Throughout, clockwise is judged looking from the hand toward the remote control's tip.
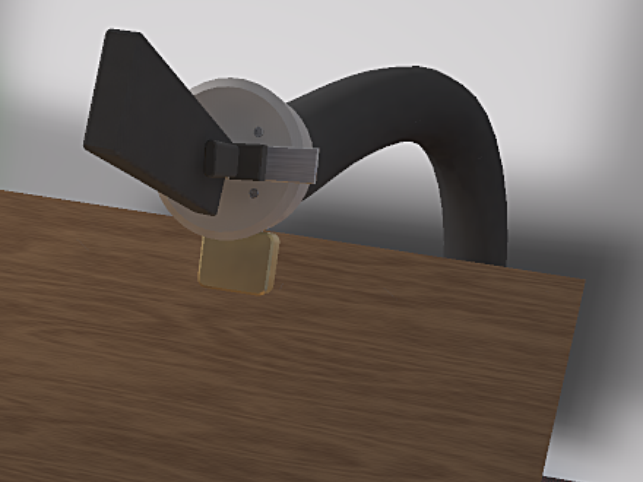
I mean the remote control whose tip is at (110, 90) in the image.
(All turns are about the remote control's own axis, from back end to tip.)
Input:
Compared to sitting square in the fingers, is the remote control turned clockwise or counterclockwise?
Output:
counterclockwise
